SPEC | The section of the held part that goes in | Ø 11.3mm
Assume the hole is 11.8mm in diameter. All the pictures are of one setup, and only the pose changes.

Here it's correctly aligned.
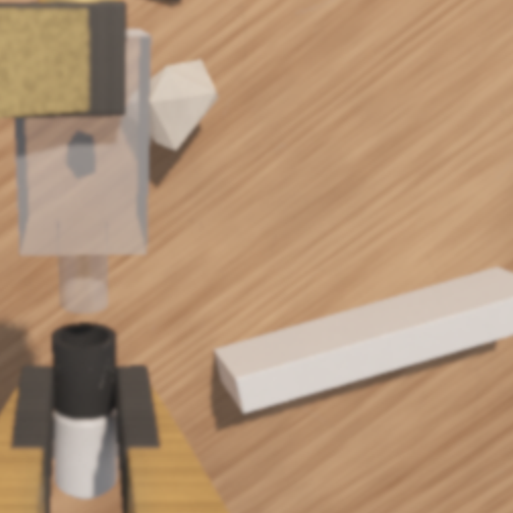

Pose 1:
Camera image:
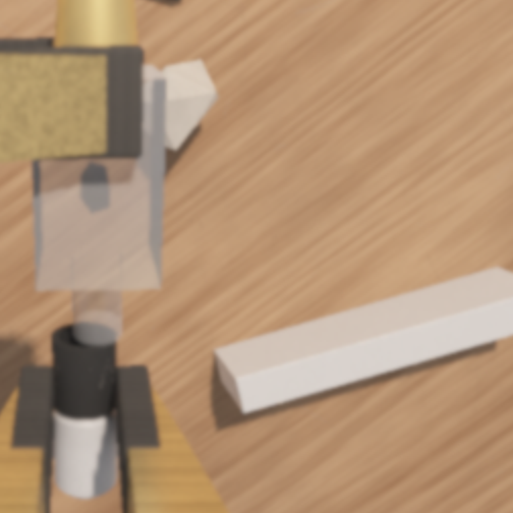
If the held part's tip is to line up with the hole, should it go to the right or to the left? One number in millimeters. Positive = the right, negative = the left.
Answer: -3.1

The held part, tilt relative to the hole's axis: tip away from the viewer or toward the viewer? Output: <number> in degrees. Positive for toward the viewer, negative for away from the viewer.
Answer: 0.0

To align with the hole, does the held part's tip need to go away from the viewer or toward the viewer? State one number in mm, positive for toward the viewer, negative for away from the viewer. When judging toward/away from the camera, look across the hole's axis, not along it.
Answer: 0.0
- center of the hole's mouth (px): (84, 335)
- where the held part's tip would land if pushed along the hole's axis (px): (97, 335)

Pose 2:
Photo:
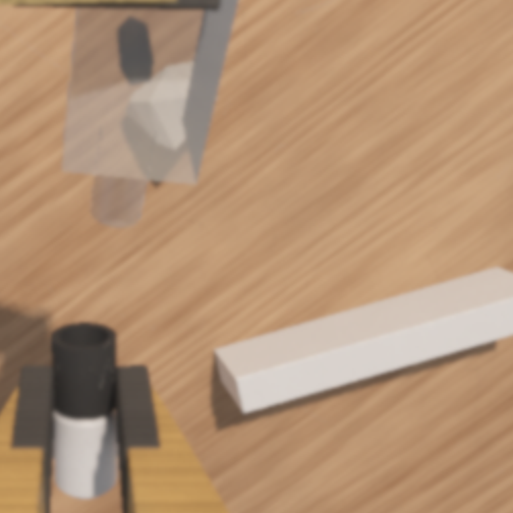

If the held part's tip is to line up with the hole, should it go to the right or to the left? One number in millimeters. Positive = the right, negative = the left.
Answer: -7.2

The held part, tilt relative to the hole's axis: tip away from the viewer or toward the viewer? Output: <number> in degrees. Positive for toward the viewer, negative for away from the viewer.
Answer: -15.6
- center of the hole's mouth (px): (84, 335)
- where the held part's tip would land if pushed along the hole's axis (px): (114, 335)

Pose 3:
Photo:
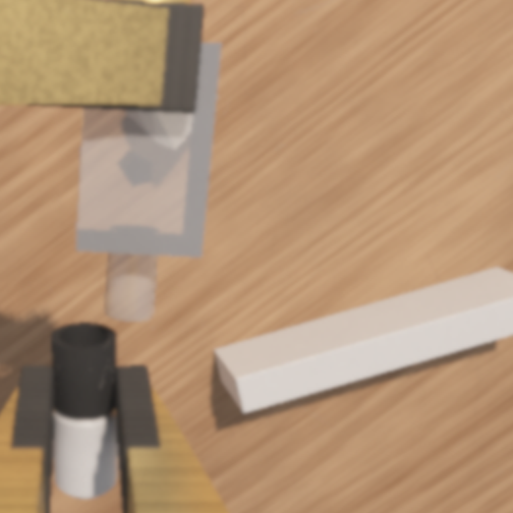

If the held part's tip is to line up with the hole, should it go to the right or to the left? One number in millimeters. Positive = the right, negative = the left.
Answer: -10.3

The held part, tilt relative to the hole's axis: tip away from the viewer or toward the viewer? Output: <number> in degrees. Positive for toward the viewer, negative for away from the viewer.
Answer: 8.0

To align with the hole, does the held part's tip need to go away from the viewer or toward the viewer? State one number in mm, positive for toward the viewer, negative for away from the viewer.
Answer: -0.2
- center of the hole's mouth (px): (84, 335)
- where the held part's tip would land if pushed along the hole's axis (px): (128, 336)

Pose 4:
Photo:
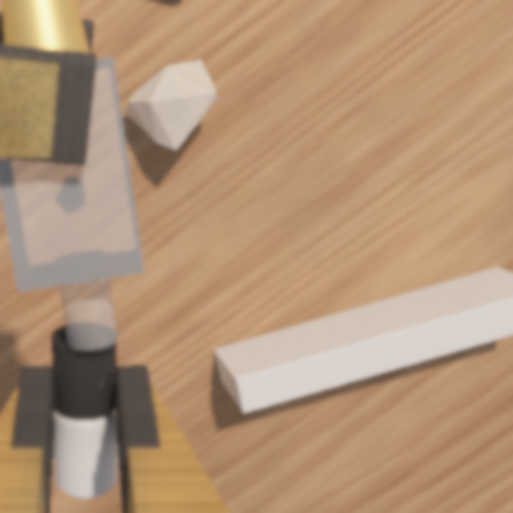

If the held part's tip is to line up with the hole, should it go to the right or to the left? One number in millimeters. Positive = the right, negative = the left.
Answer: -2.2

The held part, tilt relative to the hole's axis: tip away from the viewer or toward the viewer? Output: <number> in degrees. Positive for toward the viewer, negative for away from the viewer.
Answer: 9.1

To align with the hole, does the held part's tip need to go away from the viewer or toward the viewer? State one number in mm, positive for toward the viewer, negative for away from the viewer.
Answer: -6.5
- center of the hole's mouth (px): (84, 335)
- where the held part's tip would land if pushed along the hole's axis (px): (93, 347)

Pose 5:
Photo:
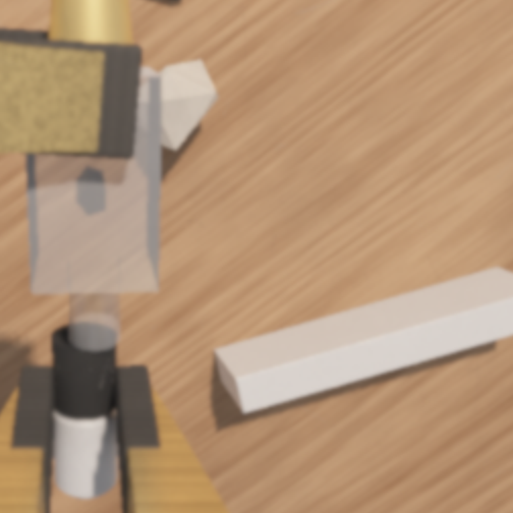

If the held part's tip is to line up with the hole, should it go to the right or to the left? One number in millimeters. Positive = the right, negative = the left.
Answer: -2.4

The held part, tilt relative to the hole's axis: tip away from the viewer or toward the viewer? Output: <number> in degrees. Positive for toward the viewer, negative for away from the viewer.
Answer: 1.6

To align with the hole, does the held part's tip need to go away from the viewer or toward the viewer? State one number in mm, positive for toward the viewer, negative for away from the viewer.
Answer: -3.6
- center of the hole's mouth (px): (84, 335)
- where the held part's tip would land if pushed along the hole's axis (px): (94, 342)

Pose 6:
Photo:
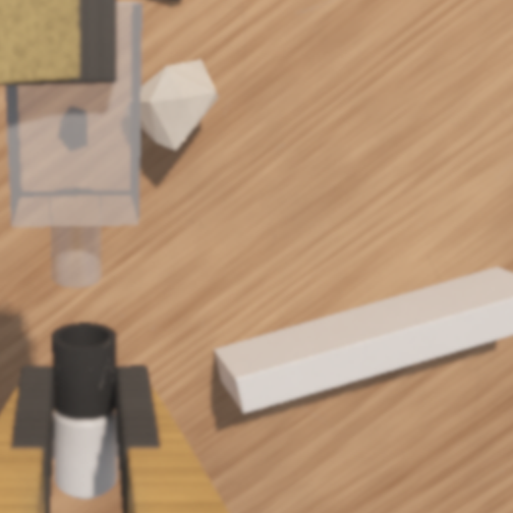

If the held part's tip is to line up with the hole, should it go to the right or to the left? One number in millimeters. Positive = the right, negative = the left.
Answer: 1.6

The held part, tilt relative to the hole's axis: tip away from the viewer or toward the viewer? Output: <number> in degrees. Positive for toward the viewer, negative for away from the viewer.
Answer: 0.0

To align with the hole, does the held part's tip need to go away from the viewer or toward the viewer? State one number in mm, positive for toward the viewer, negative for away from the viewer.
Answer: 1.7
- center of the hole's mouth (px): (84, 335)
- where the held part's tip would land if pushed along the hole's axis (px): (77, 332)

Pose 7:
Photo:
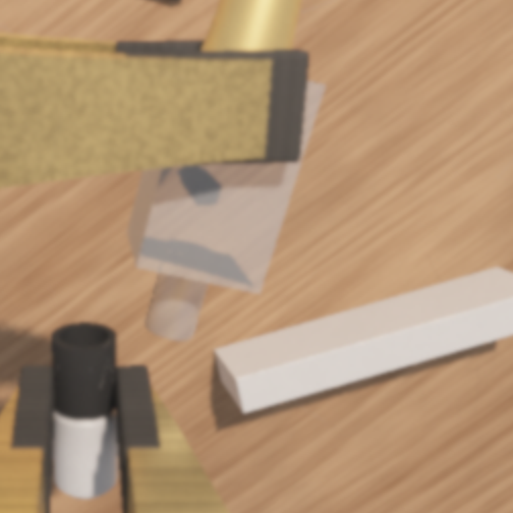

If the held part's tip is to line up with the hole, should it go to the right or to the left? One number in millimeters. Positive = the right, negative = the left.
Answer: -19.5

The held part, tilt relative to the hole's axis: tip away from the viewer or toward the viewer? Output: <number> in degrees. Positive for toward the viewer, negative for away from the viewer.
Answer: 4.0

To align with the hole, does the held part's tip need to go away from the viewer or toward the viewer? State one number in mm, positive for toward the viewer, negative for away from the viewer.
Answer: -1.5
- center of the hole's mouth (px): (84, 335)
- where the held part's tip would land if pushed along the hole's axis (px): (167, 339)
